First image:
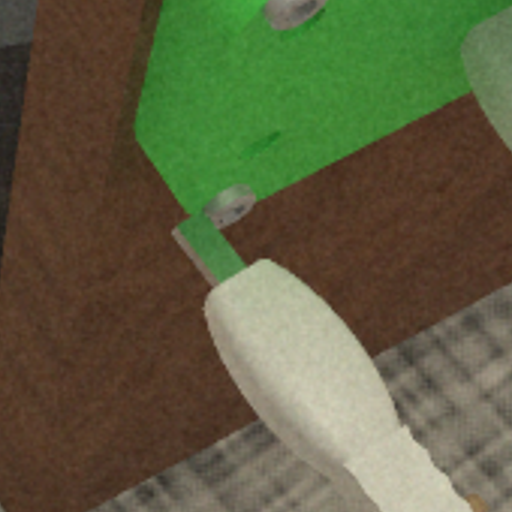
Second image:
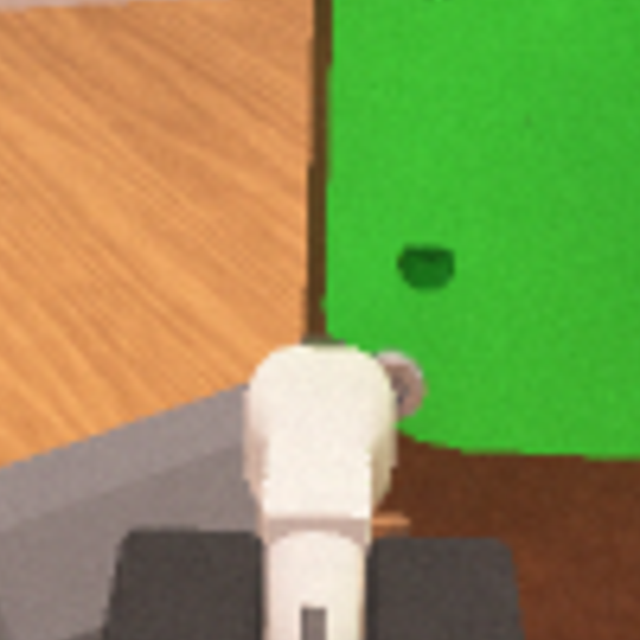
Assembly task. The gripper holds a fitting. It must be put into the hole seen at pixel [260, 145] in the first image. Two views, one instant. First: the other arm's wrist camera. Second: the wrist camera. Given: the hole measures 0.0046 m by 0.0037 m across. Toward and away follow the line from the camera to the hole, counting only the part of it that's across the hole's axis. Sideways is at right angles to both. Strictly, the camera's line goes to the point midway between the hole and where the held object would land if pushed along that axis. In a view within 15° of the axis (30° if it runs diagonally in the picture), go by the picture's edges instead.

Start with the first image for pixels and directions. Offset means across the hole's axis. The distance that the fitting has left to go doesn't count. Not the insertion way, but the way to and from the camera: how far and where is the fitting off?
3.8 mm too far from the camera
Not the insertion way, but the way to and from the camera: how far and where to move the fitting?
3.8 mm closer to the camera
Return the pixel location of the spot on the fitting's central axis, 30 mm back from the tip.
[377, 467]
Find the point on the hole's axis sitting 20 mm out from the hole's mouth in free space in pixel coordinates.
[378, 312]
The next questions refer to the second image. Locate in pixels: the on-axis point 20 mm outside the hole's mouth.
[417, 348]
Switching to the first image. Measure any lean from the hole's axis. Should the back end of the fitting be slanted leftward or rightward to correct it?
It should be slanted leftward.
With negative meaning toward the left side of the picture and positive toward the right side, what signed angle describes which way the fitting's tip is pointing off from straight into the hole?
-3°
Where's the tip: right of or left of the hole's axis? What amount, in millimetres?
Left, 10.1 mm
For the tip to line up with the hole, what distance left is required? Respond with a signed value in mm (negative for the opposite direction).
-10.1
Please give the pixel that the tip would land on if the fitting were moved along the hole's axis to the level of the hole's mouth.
[180, 212]
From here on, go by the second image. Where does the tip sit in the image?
[321, 350]
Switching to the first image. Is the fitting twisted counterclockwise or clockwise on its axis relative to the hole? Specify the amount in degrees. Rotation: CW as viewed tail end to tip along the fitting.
Hard to tell from this view: probably between 26° clockwise and 5° counterclockwise. A closer look or another angle would help.
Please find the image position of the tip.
[187, 222]
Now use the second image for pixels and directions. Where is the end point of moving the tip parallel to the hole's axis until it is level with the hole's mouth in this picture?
[322, 344]
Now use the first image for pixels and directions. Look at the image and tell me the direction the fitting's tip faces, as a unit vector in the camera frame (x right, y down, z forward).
[-0.52, -0.74, 0.42]
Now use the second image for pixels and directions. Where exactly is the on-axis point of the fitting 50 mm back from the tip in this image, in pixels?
[314, 608]
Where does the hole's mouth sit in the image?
[426, 264]
